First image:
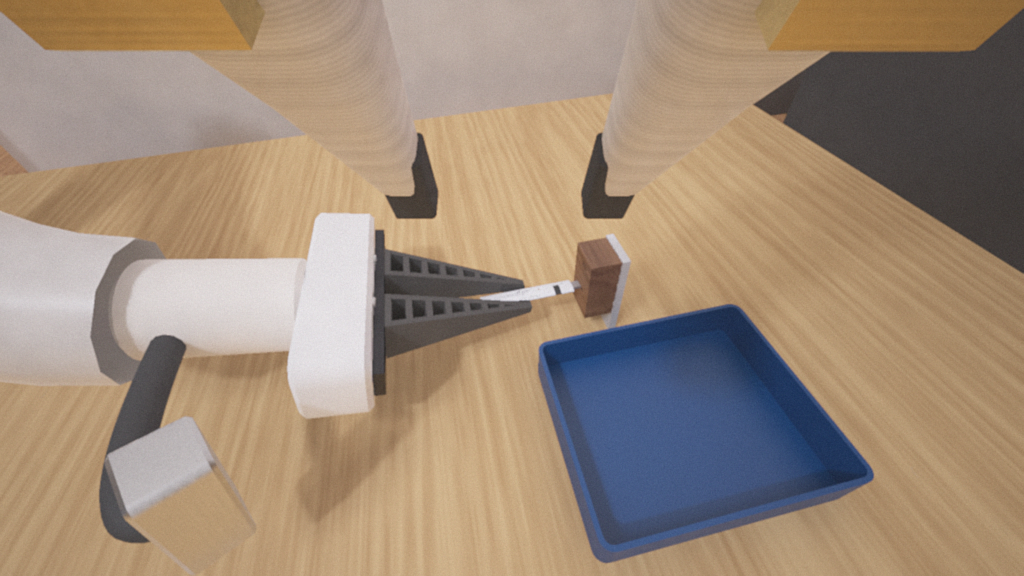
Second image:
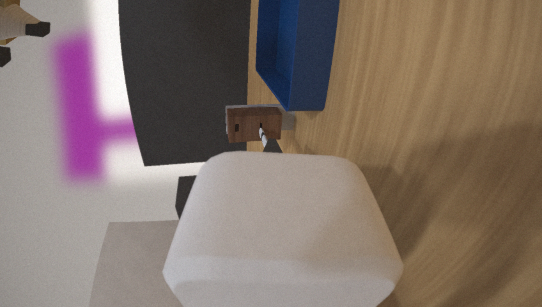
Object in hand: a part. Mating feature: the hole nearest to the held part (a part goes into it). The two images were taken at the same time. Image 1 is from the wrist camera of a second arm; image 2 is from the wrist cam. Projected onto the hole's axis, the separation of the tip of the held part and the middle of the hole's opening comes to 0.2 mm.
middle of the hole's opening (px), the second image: (261, 126)
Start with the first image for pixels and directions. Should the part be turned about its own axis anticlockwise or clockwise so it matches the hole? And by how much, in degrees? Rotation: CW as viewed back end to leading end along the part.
Unclear from this view: probably between 36° clockwise and 2° clockwise. I'd look again from closer, or from another side.
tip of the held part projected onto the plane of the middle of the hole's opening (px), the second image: (260, 130)
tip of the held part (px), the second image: (260, 130)
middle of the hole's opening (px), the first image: (581, 288)
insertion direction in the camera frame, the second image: [-0.23, -0.54, 0.81]
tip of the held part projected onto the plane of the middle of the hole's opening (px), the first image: (579, 284)
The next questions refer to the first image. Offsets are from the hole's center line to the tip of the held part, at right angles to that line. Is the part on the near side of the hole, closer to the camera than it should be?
No
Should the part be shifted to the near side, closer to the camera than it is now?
Yes
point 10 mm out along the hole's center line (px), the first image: (566, 291)
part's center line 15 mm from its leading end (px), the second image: (263, 139)
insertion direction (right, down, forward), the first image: [0.97, -0.19, 0.12]
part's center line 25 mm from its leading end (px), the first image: (542, 291)
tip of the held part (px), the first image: (579, 284)
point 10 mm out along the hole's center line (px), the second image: (263, 131)
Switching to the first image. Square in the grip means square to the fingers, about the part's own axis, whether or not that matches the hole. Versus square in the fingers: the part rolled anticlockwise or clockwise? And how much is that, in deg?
Unclear from this view: somewhere between 4° clockwise and 30° anticlockwise. I'd look again from closer, or from another side.
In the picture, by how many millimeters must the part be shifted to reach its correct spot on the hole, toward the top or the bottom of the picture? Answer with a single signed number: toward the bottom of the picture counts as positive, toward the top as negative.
+3.3 mm
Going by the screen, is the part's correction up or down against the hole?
The correction is down on the screen.
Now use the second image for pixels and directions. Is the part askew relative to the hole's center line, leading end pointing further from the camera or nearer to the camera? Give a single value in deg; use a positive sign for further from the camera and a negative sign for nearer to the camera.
0
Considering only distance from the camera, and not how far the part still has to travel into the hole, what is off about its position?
It is too far from the camera
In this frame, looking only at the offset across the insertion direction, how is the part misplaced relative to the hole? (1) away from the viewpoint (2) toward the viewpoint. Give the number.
1
